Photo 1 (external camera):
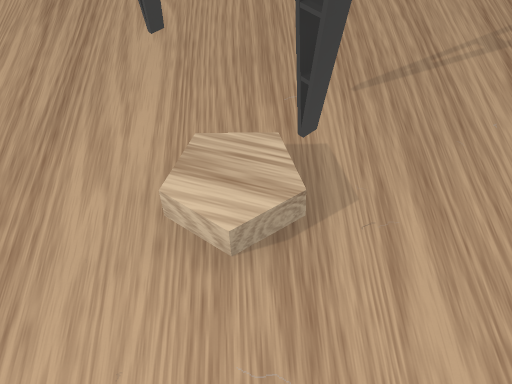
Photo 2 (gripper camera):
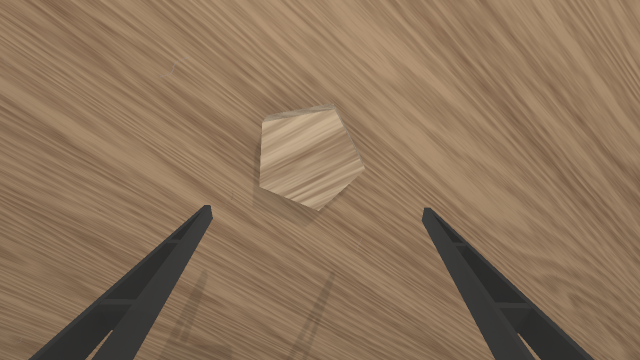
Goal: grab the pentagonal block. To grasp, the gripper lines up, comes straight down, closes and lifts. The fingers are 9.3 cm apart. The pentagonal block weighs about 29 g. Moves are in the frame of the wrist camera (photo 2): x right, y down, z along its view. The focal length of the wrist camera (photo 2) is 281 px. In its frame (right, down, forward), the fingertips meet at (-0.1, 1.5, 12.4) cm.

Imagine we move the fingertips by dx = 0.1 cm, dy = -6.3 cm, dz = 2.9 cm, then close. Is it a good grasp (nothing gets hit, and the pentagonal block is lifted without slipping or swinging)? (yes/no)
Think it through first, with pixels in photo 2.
Open fingertips: (234, 89) and (405, 91)
Their height above the table: 1.1 cm
Way in: clear.
Between the pads: nothing. They close 0.5 cm to the side of it.
Answer: no
